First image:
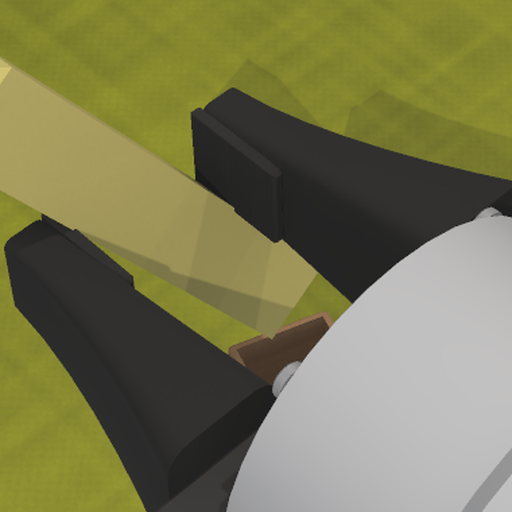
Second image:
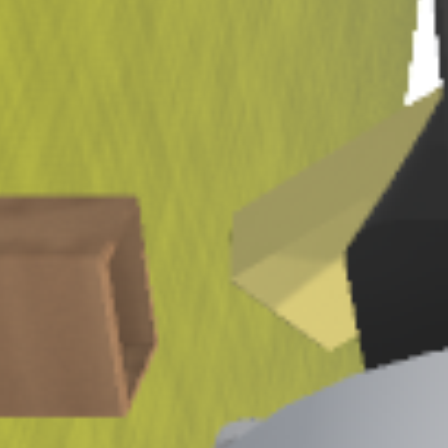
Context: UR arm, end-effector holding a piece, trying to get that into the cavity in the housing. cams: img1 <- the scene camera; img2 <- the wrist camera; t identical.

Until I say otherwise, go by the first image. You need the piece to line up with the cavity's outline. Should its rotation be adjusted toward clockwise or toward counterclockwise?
It should be adjusted toward clockwise.
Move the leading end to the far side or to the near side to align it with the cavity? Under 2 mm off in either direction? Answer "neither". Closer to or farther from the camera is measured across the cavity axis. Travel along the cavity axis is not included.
near side
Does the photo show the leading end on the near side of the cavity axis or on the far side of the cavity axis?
far side
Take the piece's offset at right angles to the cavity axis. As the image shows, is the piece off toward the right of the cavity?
No
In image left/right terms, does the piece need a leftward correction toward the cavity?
No
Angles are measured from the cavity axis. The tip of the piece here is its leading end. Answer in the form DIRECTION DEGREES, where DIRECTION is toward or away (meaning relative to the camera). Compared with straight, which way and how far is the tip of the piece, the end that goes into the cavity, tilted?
away 17
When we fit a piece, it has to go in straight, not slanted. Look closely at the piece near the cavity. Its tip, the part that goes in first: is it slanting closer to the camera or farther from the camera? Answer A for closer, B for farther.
B
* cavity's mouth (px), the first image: [292, 354]
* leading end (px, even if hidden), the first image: [283, 290]
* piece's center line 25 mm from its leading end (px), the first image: [196, 238]
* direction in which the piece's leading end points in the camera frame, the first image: [0.46, 0.37, 0.81]
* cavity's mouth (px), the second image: [132, 304]
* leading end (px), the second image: [274, 287]
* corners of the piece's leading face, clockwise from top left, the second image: [231, 230], [314, 292], [315, 343], [229, 281]
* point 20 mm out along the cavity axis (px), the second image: [343, 304]
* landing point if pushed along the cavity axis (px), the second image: [141, 287]
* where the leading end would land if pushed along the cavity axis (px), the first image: [284, 340]
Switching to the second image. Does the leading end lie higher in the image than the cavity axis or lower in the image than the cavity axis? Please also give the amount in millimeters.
1.6 mm higher
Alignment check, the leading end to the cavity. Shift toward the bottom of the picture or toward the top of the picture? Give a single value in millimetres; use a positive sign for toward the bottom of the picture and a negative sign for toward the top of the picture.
1.6
